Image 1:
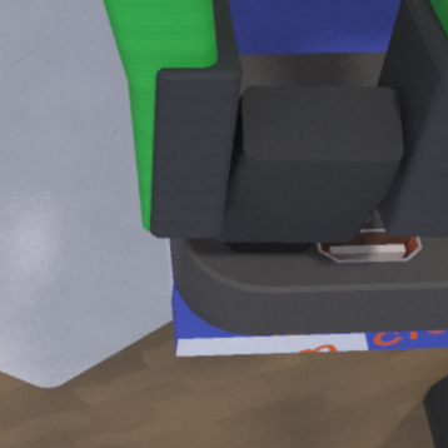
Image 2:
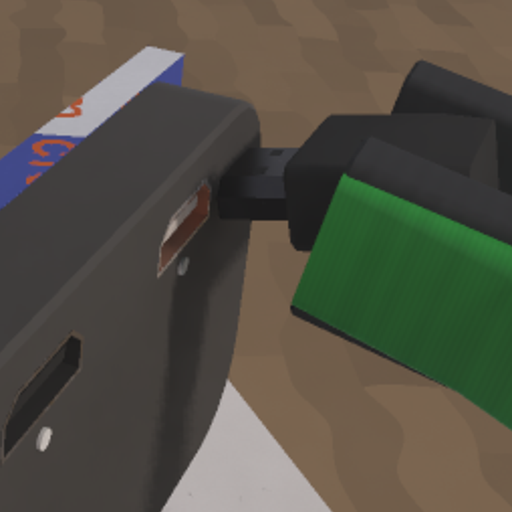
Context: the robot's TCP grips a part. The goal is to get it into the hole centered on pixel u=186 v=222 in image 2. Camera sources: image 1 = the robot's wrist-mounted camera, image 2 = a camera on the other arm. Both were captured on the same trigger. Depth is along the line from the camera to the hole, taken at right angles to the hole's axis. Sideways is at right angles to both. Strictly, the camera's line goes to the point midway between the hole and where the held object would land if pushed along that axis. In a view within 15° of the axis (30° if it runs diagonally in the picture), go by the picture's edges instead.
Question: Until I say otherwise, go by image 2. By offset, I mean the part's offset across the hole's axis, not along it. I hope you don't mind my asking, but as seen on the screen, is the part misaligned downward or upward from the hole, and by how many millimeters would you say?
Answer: Upward, 6.1 mm
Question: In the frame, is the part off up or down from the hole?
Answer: up
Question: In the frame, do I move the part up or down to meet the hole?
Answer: down
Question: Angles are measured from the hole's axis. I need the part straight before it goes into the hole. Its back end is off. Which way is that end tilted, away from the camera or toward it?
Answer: Toward the camera.
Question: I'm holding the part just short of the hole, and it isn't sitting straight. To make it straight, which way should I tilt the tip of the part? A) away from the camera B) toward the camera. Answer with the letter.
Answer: B
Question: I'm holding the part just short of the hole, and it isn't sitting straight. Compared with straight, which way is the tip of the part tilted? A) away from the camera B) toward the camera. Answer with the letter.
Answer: A
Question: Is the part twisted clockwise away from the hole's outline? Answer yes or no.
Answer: Yes
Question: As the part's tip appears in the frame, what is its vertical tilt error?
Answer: Tip tilted down
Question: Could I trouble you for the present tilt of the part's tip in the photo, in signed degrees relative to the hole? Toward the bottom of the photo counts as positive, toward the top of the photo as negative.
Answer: +13°
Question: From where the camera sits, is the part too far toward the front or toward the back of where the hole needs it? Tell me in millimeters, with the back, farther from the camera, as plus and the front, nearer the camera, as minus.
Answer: +14.0 mm
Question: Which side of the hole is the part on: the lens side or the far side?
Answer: the far side
